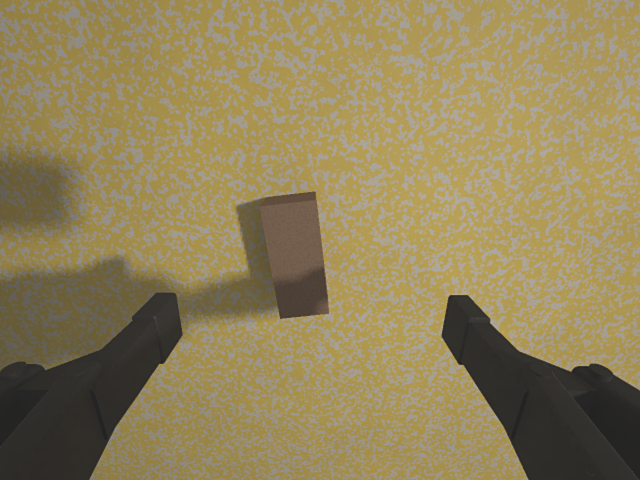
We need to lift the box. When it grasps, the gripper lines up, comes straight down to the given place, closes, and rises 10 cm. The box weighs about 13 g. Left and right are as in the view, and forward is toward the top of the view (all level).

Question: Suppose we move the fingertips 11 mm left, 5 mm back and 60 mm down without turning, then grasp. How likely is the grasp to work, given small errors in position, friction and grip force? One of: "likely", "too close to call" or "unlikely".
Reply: too close to call
